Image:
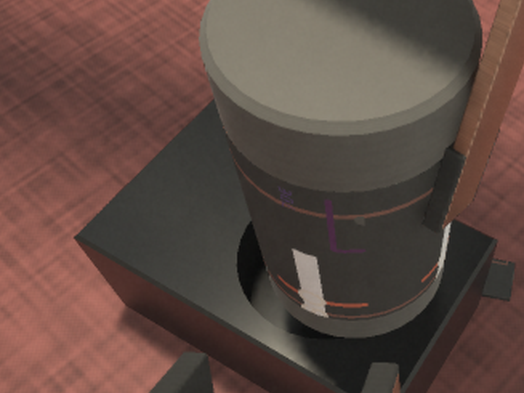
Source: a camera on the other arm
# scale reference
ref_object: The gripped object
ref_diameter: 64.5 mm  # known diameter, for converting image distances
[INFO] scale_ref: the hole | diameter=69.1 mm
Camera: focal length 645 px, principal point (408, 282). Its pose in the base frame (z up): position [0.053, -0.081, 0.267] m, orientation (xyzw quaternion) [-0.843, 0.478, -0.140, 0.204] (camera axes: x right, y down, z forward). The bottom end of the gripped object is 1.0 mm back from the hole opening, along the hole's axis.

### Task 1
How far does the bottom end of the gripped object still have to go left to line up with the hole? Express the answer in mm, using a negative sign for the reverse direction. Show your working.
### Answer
Lower end at (356, 260), hole at (330, 254)
Gap along the axis ≈ 1.0 mm
Pushed straight in, it lands at (356, 261)
Its miss has a component of 25.8 px right
Scale that way ≈ 2.68 px/mm
Offset = 25.8 / 2.68 = 9.6 mm
=> 9.6
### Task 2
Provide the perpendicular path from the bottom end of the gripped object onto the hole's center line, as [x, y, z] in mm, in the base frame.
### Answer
[-2.6, 10.2, 0.0]
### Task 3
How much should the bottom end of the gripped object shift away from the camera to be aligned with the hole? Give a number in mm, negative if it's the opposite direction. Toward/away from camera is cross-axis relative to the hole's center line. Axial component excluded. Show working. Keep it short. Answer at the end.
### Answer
Lower end at (356, 260), hole at (330, 254)
Gap along the axis ≈ 1.0 mm
Pushed straight in, it lands at (356, 261)
Its miss has a component of 9.5 px closer to the camera
Scale that way ≈ 2.3 px/mm
Offset = 9.5 / 2.3 = 4.1 mm
=> 4.1
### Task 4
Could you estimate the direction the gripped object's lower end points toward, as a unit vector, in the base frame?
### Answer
[0.00, 0.00, -1.00]
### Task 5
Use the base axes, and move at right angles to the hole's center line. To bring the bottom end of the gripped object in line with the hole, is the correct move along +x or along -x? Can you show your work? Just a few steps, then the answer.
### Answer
Move right ≈ -9.6 mm, along [0.61, -0.79, 0.00]
Move farther from the camera ≈ 4.2 mm, along [0.79, 0.61, 0.00]
x: -9.6 × 0.61 + 4.2 × 0.79 = -2.5 mm
=> -x
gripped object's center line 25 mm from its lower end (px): (354, 222)
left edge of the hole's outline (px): (236, 263)
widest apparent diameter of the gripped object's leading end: 163 px
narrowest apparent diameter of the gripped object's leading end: 139 px
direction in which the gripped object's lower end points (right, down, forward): [-0.04, 0.48, 0.88]
